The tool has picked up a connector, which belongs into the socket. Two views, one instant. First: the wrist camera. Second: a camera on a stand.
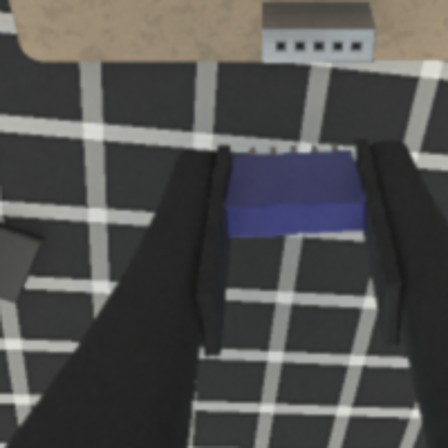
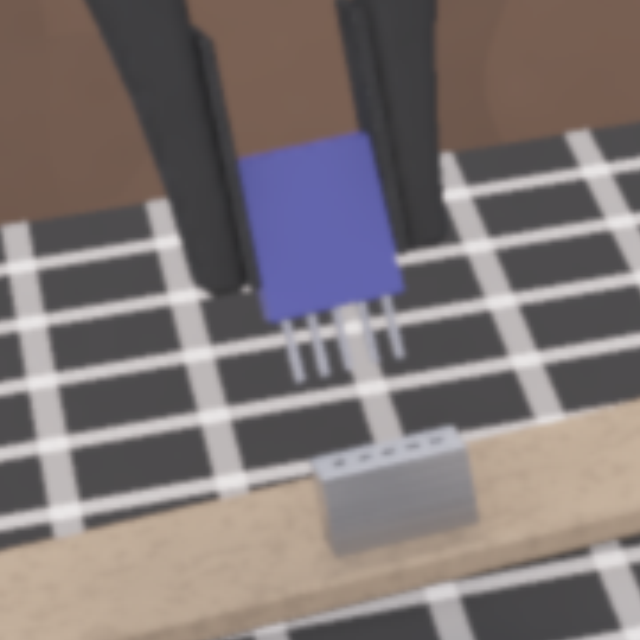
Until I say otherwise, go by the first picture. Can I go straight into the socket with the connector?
No. Swing the connector's tail end 15.9 degrees further from the camera, pivoting on its leading end. Twist it 2.2 degrees clockwise, as seen from its tail end. Move the connector 5.9 mm to the right and 9.7 mm nearer to the camera. Then guide it straight in.
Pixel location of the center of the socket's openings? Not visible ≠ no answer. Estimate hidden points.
(319, 47)
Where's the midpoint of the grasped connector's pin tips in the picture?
(293, 148)
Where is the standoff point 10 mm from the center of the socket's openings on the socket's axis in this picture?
(322, 72)
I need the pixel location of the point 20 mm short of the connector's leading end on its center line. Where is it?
(295, 190)
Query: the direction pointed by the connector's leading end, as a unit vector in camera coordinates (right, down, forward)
[-0.07, -0.34, 0.94]
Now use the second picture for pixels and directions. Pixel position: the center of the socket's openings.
(388, 450)
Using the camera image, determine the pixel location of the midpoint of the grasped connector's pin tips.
(350, 368)
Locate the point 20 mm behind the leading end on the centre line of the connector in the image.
(315, 226)
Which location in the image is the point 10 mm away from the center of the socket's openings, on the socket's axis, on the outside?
(377, 387)
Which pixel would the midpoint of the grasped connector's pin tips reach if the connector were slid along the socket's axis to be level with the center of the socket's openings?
(370, 487)
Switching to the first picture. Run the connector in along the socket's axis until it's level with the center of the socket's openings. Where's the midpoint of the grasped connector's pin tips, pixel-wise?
(291, 95)
